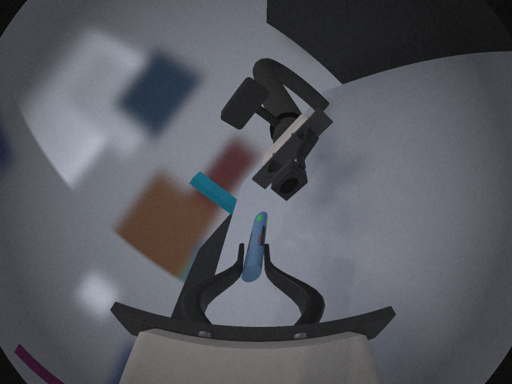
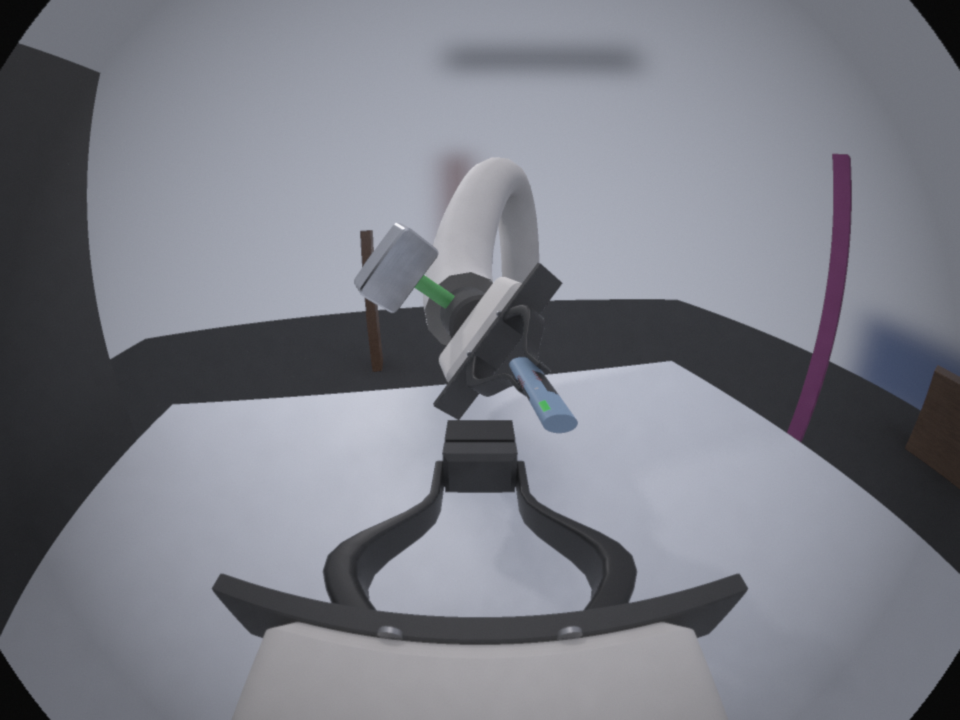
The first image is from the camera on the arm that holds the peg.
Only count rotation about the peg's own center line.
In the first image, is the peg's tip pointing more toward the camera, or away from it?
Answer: Away

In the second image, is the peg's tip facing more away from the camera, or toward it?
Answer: Toward

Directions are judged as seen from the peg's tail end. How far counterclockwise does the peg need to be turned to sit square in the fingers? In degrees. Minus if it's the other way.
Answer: 26
